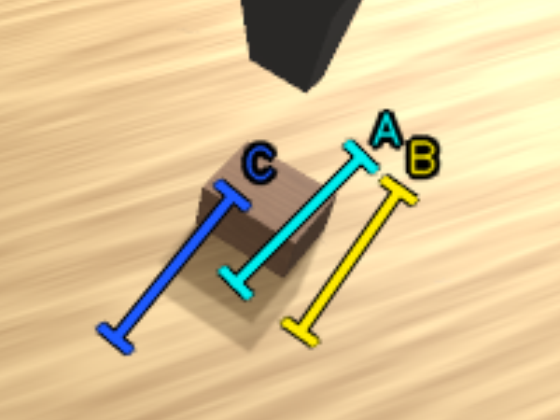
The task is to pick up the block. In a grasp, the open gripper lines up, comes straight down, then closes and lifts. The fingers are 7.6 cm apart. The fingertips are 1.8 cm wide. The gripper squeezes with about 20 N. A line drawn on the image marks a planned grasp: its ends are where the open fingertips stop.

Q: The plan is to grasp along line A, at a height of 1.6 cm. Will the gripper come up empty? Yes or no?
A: No
